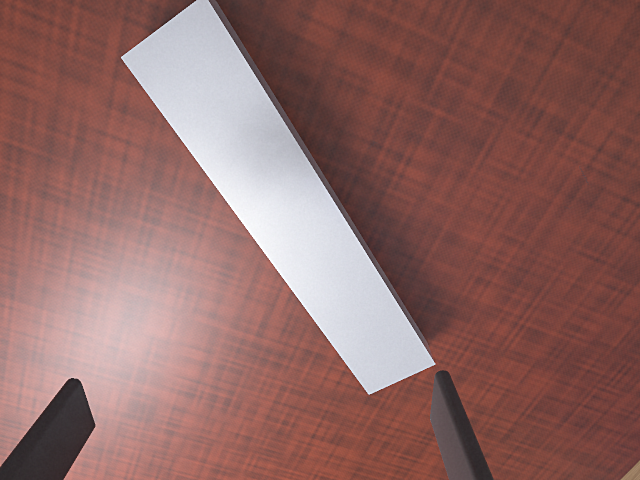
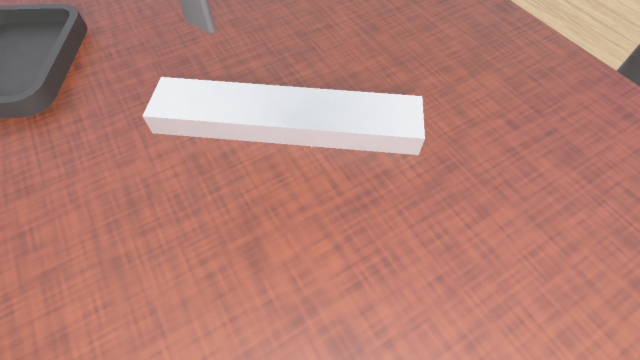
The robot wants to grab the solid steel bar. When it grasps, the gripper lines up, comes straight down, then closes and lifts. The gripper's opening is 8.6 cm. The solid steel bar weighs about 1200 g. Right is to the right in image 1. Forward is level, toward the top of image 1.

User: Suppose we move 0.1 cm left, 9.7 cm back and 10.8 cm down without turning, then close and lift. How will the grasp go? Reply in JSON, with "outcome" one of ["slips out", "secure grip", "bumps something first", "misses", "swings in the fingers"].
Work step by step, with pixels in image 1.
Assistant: Open fingertips: (218, 387) and (365, 384)
Their height above the table: 0.9 cm
Way in: a finger hits the solid steel bar at (372, 387).
Answer: {"outcome": "bumps something first"}
